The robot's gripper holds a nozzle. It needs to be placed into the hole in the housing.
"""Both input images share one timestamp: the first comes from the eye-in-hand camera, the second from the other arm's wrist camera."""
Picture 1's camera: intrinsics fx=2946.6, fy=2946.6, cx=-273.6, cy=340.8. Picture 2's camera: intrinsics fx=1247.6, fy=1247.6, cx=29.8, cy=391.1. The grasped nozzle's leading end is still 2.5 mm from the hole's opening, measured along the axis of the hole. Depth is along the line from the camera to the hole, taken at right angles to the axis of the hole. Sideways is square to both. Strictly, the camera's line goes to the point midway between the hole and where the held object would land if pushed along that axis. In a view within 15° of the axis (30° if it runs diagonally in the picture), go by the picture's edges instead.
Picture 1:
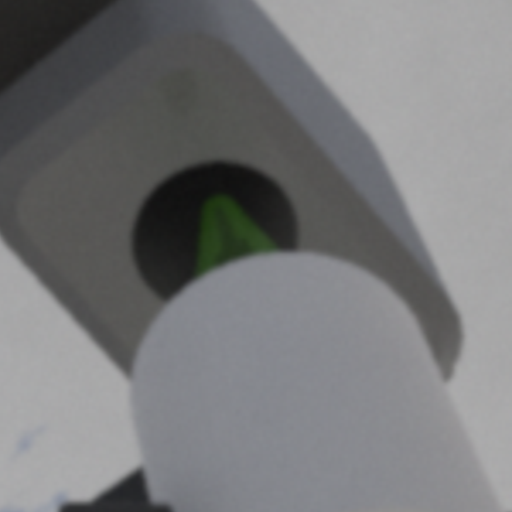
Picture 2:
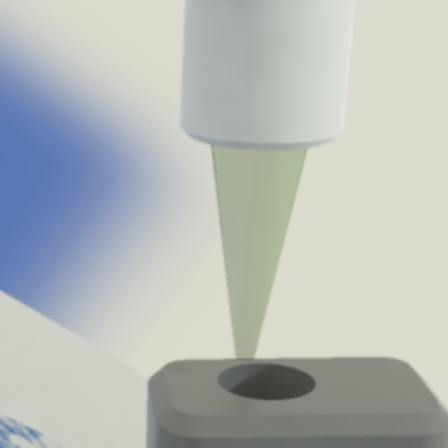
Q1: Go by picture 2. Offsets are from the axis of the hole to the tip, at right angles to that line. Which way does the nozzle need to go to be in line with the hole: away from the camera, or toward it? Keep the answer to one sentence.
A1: It needs to go toward the camera.
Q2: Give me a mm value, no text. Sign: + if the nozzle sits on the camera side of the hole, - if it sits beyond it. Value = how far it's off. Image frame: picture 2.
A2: -1.5
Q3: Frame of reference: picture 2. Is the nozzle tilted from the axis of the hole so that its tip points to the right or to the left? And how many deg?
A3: 1° left
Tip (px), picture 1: (219, 211)
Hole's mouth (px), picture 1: (214, 238)
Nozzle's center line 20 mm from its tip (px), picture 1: (259, 327)
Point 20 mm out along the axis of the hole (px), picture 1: (251, 353)
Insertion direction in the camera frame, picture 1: [0.03, -0.42, 0.91]
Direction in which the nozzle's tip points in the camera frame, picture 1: [0.02, -0.43, 0.90]
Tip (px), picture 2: (244, 357)
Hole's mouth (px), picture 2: (266, 381)
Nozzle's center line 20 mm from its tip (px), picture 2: (255, 202)
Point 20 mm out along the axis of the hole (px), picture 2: (275, 226)
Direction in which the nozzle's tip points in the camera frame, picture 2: [0.00, 0.92, 0.39]
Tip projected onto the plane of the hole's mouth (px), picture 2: (243, 375)
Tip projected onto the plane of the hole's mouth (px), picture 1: (215, 198)
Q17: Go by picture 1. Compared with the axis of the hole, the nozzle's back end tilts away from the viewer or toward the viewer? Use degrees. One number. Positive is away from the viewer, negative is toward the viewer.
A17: +1
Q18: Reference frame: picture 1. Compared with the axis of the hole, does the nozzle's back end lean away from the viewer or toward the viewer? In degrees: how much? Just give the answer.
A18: 1° away
